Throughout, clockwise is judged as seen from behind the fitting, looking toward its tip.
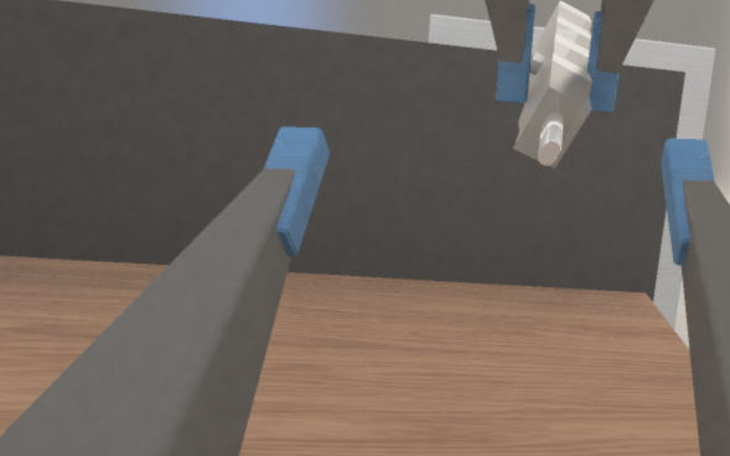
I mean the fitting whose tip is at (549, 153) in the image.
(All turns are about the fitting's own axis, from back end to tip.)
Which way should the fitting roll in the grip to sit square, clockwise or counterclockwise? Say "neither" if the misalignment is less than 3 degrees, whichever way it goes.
Clockwise

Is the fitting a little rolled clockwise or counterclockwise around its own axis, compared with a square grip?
Counterclockwise
